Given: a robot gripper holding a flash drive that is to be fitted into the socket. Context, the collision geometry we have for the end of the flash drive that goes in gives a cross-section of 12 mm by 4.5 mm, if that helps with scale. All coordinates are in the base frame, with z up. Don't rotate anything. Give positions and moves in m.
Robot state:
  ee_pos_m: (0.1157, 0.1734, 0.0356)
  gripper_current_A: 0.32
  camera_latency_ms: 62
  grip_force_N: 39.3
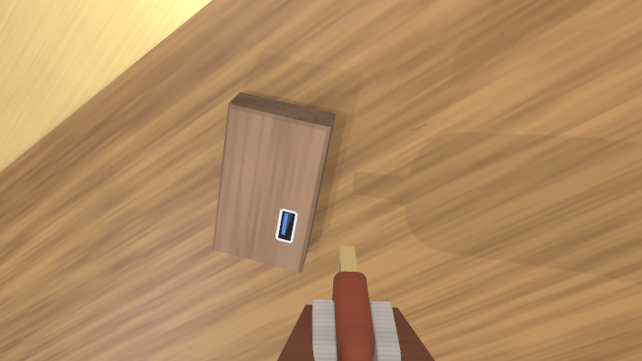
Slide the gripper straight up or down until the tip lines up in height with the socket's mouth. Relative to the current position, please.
(0.0000, 0.0000, -0.0277)
